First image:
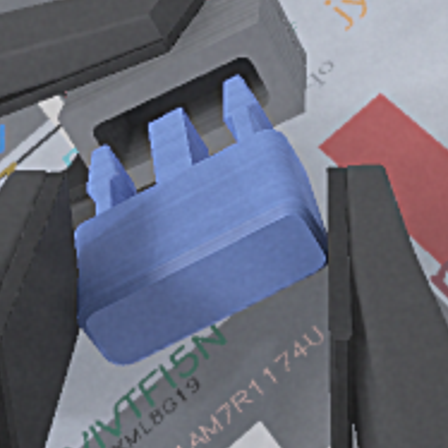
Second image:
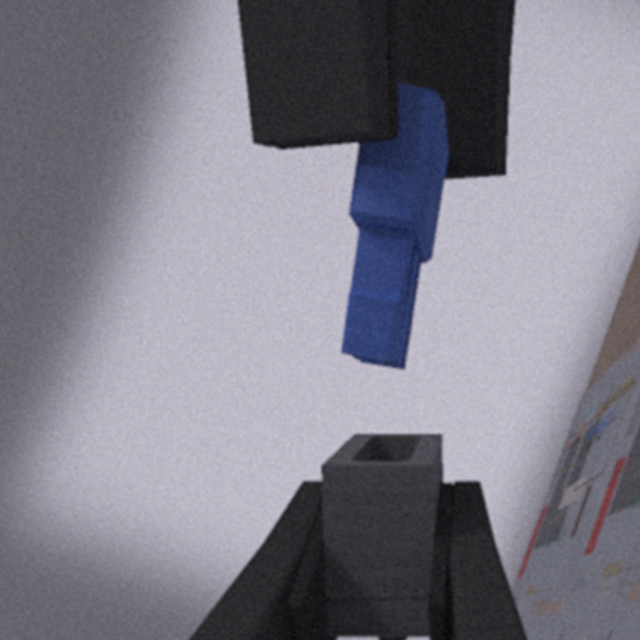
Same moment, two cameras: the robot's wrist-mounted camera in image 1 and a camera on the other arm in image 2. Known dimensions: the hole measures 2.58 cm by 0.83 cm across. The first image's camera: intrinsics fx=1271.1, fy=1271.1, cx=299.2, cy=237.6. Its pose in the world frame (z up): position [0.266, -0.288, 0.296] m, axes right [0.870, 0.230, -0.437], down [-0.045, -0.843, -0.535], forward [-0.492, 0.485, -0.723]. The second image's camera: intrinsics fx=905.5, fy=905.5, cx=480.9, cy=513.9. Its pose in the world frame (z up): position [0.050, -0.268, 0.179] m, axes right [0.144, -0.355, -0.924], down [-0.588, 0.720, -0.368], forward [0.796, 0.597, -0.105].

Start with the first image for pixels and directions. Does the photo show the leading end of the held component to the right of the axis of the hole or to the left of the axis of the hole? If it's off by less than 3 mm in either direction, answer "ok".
ok

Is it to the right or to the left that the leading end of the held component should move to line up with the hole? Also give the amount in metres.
0.0002 m left

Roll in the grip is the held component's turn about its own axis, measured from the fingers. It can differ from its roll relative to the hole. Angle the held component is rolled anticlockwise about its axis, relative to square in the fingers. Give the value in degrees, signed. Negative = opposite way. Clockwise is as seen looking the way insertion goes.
+25

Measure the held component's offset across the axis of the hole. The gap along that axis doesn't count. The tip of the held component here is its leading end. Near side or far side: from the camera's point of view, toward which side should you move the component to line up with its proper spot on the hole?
Far side

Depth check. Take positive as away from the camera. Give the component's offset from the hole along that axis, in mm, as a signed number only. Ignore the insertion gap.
-2.8

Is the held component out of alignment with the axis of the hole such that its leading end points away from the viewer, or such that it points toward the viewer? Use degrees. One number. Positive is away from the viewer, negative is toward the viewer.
-3

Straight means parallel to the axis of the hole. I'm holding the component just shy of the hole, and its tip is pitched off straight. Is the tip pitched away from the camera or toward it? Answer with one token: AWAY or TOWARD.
TOWARD
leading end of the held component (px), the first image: (177, 134)
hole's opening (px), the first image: (180, 115)
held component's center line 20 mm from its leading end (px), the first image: (192, 215)
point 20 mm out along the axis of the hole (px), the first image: (166, 176)
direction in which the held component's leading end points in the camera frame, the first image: [-0.17, -0.55, 0.82]
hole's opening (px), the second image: (389, 447)
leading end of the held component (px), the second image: (375, 362)
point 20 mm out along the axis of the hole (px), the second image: (386, 311)
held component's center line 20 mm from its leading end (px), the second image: (395, 227)
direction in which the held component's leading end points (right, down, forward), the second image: [-0.16, 0.98, 0.10]
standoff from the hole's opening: 0.0126 m
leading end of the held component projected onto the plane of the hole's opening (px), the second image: (377, 445)
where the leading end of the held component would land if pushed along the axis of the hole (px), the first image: (186, 98)
